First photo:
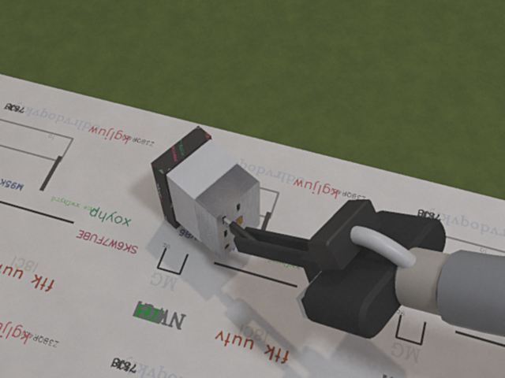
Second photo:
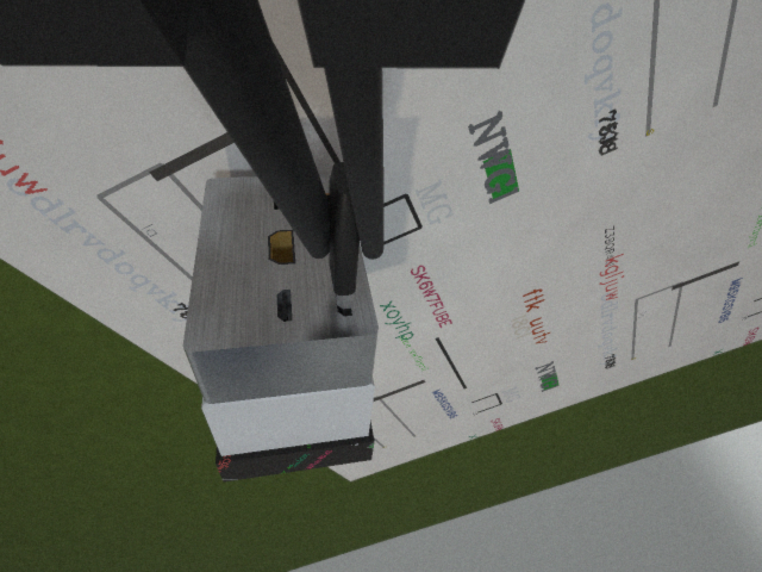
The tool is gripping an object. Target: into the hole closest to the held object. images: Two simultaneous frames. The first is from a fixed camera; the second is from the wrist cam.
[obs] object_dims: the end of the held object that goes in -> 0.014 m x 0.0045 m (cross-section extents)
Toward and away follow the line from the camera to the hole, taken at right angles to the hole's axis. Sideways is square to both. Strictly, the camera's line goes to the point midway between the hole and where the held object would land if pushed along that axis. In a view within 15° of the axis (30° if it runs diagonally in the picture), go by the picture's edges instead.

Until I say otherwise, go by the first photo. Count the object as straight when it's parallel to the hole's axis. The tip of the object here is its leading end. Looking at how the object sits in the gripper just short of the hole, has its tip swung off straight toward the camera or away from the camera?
Its tip has swung 4° away from the camera.

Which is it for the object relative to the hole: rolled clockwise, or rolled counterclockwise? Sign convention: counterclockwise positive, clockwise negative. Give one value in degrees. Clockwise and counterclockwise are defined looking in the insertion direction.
+1

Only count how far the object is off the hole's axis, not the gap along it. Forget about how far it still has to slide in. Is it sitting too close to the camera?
No

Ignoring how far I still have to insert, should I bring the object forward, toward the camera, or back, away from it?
I should bring it forward.
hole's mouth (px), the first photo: (224, 219)
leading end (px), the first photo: (225, 221)
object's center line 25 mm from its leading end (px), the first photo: (243, 235)
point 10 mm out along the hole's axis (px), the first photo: (231, 225)
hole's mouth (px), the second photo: (342, 300)
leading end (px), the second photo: (341, 293)
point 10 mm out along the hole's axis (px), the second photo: (343, 279)
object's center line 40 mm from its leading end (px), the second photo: (344, 204)
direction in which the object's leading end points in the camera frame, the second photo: [-0.09, 0.63, 0.77]
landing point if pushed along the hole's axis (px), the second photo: (341, 295)
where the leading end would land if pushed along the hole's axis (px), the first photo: (224, 220)

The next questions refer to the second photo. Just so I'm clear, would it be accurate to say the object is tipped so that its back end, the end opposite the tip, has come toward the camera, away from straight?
Yes

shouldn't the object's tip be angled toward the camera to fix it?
yes

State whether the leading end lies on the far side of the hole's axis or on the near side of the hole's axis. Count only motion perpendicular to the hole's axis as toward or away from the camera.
far side

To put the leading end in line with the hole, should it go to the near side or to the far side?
near side
